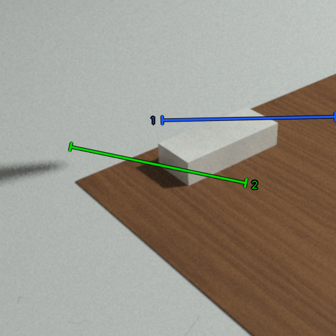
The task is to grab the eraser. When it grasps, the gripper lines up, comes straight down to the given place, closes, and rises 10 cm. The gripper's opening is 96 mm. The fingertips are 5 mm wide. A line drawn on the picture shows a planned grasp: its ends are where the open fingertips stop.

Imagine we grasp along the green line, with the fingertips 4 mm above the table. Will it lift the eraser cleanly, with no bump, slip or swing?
No.
